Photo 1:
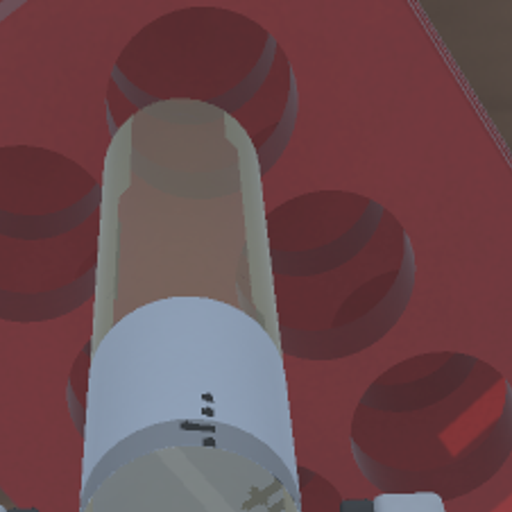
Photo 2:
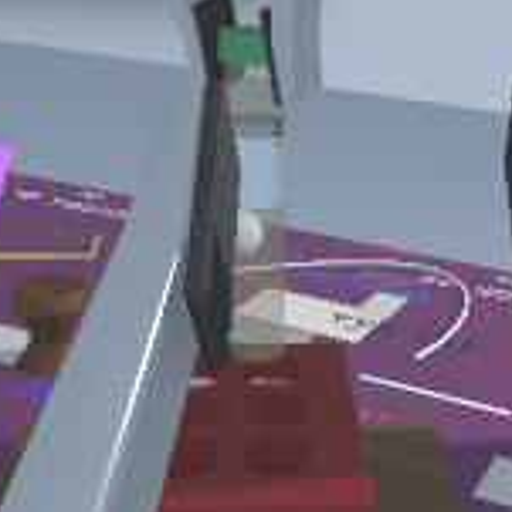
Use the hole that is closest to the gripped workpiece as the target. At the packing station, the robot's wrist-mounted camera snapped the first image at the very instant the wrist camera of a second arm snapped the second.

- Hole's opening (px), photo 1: (202, 106)
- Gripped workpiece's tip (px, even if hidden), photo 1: (181, 172)
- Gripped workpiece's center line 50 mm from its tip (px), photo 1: (187, 418)
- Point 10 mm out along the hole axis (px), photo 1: (208, 141)
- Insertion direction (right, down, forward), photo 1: [-0.06, -0.60, 0.80]
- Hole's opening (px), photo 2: (273, 370)
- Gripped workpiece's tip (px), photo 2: (258, 353)
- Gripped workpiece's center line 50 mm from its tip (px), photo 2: (256, 183)
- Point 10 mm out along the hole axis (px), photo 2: (274, 338)
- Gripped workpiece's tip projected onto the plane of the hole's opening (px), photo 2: (257, 373)
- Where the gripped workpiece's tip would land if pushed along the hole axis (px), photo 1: (178, 149)

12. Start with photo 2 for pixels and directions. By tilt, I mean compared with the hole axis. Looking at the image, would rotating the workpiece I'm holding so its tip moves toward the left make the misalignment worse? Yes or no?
No

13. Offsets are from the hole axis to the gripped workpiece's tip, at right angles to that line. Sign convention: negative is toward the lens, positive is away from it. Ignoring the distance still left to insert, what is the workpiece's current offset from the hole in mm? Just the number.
-2.3

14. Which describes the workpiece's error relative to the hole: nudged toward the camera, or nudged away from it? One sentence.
It's nudged toward the camera.

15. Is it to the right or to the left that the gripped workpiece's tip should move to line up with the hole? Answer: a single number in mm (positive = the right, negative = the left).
4.4

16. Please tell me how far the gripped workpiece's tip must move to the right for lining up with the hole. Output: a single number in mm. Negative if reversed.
4.4

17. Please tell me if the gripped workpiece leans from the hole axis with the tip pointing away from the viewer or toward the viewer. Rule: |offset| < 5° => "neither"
neither

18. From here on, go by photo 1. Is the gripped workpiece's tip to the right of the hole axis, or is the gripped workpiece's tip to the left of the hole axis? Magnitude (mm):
Left, 3.0 mm
